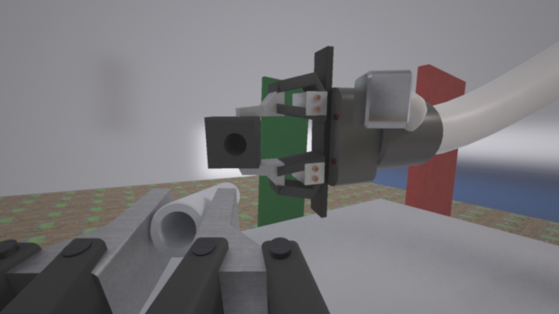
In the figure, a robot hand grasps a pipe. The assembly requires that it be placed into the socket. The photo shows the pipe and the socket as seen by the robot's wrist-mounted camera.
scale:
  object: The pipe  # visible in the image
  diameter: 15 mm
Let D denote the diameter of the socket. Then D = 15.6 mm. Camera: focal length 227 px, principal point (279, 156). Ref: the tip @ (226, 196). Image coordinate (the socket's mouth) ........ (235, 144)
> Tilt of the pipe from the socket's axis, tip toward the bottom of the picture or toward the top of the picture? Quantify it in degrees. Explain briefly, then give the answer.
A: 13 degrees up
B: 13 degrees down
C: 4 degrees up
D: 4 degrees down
Tip at (226, 196)
50 mm back along its center line: (193, 218)
If it were straight, that would be at (191, 253)
The difference has a component of 32.5 px toward the top of the picture
At about 2.81 px/mm, that's 32.5 / 2.81 = 11.6 mm
Its tail end leans asin(11.6 / 50) = 13° that way, so its tip points toward the bottom of the picture
So: B
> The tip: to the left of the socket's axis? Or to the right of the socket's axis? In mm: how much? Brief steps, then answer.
Tip at (226, 196), socket at (235, 144)
Gap along the axis ≈ 34.9 mm
Pushed straight in, it lands at (237, 177)
Its miss has a component of 1.0 px to the right
Scale that way ≈ 1.47 px/mm
Offset = 1.0 / 1.47 = 0.7 mm
So: 0.7 mm right
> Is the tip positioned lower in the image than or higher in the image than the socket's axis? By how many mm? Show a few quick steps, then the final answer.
Tip at (226, 196), socket at (235, 144)
Gap along the axis ≈ 34.9 mm
Pushed straight in, it lands at (237, 177)
Its miss has a component of 32.6 px toward the bottom of the picture
Scale that way ≈ 1.43 px/mm
Offset = 32.6 / 1.43 = 22.8 mm
So: 22.8 mm lower
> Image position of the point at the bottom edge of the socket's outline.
(235, 156)
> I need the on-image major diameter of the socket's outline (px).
24
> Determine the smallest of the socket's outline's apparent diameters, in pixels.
22
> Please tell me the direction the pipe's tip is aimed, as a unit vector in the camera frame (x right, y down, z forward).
[-0.03, 0.03, 1.00]
